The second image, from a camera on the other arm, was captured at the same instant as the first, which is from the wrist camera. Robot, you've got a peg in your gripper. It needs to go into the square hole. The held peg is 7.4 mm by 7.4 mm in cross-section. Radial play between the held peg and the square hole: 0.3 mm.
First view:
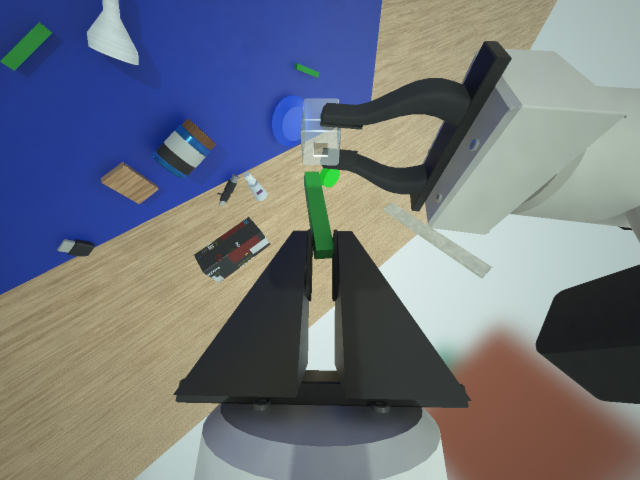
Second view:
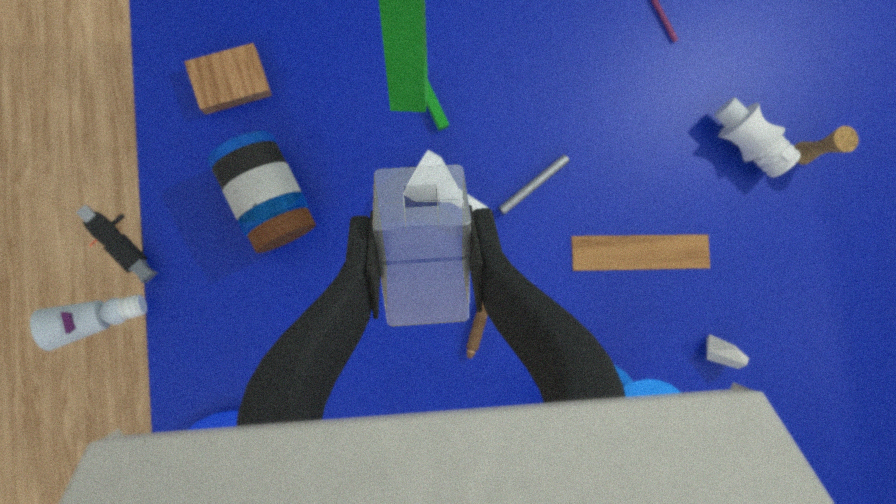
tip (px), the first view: [311, 177]
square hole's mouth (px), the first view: [320, 149]
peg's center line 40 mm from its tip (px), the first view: [321, 241]
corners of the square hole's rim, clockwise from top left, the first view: [313, 143], [327, 143], [327, 155], [313, 155]
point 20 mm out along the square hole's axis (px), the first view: [320, 172]
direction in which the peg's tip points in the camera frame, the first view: [-0.14, -0.83, 0.53]
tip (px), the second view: [409, 99]
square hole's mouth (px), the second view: [420, 194]
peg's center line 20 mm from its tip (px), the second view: [403, 12]
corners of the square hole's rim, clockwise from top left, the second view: [403, 184], [436, 182], [438, 204], [403, 206]
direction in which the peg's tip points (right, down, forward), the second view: [0.00, 0.58, 0.82]
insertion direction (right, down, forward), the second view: [0.01, 0.69, 0.72]
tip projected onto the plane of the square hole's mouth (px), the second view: [415, 182]
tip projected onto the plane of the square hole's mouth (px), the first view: [312, 151]
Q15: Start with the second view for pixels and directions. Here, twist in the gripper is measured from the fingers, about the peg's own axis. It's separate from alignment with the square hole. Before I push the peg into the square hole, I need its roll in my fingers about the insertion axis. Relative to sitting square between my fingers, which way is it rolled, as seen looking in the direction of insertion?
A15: Clockwise
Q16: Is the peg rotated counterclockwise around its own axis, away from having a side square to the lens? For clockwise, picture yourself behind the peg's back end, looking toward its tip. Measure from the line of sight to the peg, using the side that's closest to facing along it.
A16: no
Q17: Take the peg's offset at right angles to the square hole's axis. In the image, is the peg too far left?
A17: Yes
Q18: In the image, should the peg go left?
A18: No
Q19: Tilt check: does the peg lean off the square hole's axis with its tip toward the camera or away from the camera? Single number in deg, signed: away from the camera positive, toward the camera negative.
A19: 9
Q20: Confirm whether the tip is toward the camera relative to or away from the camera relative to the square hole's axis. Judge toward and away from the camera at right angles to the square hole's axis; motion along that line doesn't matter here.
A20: away
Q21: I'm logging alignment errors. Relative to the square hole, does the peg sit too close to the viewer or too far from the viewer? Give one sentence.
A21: It sits too far from the viewer.
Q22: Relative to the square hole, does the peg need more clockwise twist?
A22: No.
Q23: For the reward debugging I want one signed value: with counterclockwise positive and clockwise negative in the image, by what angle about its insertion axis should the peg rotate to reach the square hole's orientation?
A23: 7°
